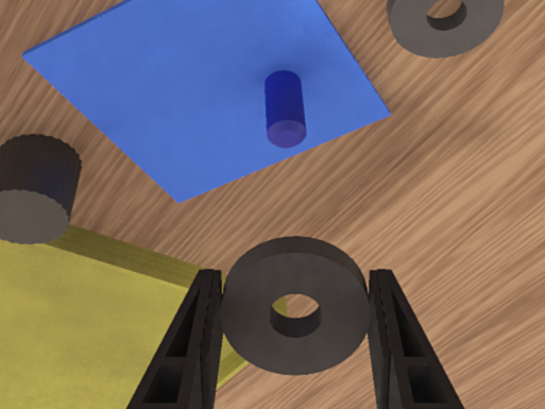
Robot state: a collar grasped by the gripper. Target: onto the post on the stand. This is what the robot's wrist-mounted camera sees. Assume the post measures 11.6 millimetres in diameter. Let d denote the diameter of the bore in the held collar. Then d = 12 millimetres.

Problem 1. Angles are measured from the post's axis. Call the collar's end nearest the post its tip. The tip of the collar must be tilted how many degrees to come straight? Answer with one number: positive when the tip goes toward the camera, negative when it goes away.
+19°
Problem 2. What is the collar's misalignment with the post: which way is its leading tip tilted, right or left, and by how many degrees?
Right, 3 degrees
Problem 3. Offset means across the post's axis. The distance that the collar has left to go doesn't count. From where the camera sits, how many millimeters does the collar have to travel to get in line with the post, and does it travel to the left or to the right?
1 mm, to the right
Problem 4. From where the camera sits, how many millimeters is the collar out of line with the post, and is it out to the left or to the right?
1 mm, to the left
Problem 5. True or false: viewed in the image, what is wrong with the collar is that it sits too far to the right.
False
